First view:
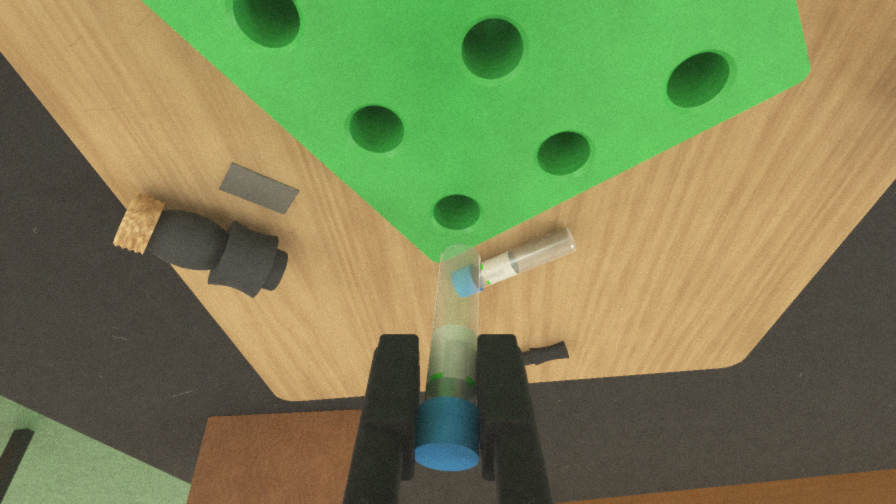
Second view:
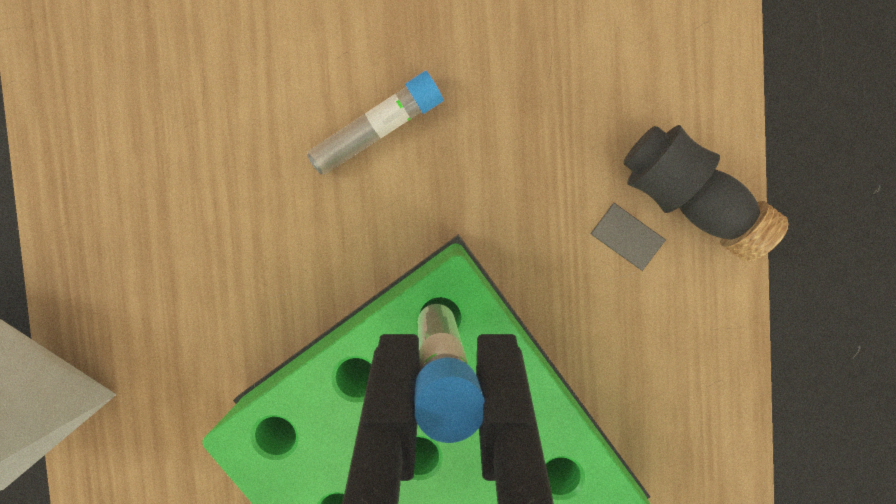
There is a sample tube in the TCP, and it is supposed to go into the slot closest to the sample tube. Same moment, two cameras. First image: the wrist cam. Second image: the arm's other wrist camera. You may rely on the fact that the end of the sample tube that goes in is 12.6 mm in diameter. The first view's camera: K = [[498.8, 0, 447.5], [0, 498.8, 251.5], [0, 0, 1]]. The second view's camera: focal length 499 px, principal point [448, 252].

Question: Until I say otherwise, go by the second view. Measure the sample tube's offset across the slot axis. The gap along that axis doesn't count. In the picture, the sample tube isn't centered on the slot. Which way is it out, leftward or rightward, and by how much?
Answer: Leftward, 1.3 mm
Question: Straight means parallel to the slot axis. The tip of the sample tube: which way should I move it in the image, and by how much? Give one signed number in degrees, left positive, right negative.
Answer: -4.1°
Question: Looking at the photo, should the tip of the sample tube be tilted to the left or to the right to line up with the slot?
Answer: To the right.
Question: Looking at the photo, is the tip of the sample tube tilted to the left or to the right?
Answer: To the left.
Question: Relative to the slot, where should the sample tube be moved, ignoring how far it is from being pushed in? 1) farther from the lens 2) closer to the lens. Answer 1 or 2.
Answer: 1
